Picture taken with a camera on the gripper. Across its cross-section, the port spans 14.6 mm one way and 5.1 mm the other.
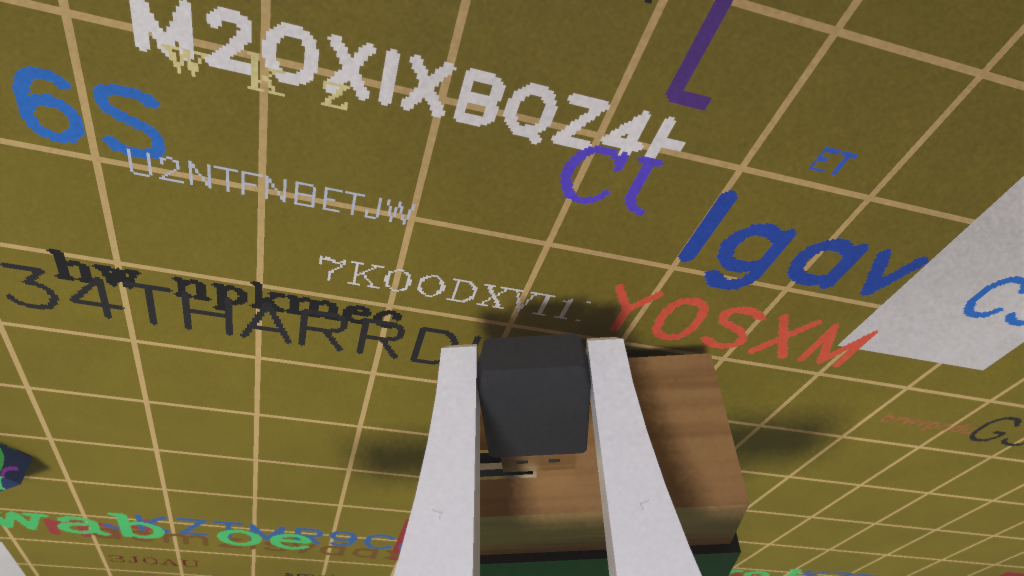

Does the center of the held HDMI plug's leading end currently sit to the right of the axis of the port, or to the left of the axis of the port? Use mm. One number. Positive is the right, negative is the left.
8.4
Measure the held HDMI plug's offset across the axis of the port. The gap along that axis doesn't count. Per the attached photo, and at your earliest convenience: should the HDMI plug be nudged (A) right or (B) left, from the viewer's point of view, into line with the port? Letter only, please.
B
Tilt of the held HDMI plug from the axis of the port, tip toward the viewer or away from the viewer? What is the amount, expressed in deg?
0°
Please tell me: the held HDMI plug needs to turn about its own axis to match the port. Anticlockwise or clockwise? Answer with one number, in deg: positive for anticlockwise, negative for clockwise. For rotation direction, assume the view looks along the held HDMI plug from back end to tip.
0
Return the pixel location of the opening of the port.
(495, 464)
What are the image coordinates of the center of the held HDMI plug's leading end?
(538, 460)
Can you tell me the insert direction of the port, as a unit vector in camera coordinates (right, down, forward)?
[0.06, 0.65, 0.76]
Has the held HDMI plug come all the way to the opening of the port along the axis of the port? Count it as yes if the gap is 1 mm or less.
yes
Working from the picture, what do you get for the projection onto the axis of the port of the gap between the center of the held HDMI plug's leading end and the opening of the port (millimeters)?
0.2
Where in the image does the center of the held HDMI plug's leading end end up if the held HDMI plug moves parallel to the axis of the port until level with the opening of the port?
(538, 461)
